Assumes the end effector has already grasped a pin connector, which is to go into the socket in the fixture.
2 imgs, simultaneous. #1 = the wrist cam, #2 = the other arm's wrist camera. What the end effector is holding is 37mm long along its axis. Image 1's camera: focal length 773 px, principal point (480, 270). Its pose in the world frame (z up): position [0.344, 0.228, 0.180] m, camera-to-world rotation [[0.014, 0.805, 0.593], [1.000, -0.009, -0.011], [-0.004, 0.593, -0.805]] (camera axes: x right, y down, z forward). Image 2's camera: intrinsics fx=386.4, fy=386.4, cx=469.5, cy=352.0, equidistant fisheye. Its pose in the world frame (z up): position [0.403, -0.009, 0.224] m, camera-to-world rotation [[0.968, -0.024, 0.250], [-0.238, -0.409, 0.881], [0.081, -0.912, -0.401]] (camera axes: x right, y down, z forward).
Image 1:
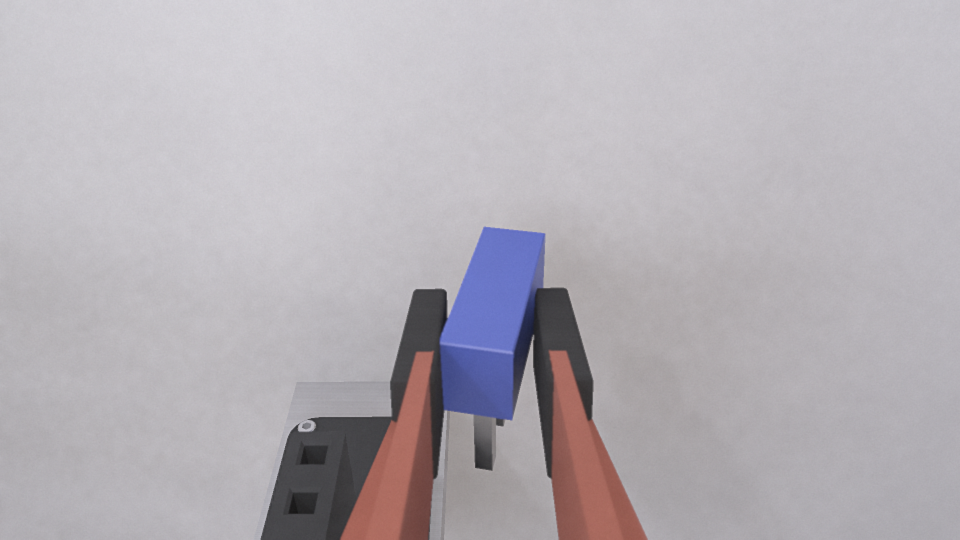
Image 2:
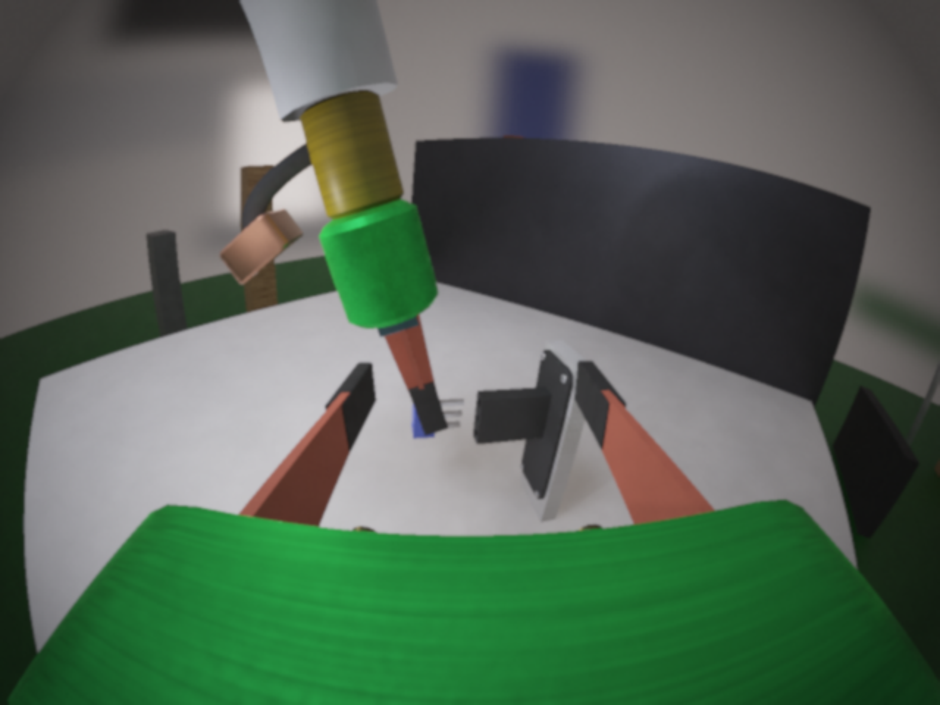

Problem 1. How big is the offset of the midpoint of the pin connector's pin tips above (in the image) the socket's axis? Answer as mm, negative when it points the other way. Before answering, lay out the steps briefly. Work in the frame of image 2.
Leading end at (461, 413), socket at (477, 418)
Gap along the axis ≈ 0.2 mm
Pushed straight in, it lands at (461, 413)
Its miss has a component of 5.9 px toward the top of the picture
Scale that way ≈ 1.42 px/mm
Offset = 5.9 / 1.42 = 4.2 mm
=> +4.2
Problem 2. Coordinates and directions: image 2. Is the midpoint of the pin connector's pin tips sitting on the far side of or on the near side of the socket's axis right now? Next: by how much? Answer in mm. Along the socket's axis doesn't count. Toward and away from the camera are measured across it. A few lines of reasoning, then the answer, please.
Image 2: leading end at (461, 413), socket at (477, 418)
Image 1: leading end at (497, 419), socket at (302, 500)
Let g be the gap along the axis, d the offset away from image 2's camera, and s the offset downward in image 2
s ≈ -4.2 mm
In image 2 it looks 11.4 mm out along the axis: 0.97 g + 0.26 d = 11.4
In image 1 it looks 43.0 mm across the axis (right is positive): 0.97 d - 0.22 s = 43.0
Solving: g = 0.1 mm, d = 43.4 mm
=> 43.4 mm to the far side
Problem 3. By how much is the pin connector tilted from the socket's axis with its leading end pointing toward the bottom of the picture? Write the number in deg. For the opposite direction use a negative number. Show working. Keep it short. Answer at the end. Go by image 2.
Leading end at (461, 413)
30 mm back along its center line: (422, 415)
If it were straight, that would be at (422, 415)
The difference has a component of 0.0 px toward the top of the picture
At about 1.34 px/mm, that's 0.0 / 1.34 = 0.0 mm
Its tail end leans asin(0.0 / 30) = 0° that way
=> 0
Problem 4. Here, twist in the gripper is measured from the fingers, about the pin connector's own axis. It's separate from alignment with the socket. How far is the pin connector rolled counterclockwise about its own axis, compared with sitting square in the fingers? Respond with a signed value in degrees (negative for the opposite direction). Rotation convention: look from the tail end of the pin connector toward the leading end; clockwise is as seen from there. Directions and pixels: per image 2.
-12
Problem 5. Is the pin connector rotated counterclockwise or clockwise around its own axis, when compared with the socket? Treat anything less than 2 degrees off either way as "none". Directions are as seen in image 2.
clockwise
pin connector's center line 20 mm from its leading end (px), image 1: (496, 350)
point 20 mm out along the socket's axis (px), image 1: (286, 430)
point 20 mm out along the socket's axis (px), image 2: (446, 420)
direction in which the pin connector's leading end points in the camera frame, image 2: [0.97, -0.02, 0.25]
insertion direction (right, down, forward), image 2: [0.97, -0.02, 0.25]
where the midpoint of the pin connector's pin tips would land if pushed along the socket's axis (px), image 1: (497, 419)
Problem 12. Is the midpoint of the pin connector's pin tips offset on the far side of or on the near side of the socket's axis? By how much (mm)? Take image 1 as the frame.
14.2 mm to the far side
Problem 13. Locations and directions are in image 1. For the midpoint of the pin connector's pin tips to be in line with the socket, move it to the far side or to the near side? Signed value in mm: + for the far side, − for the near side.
-14.2
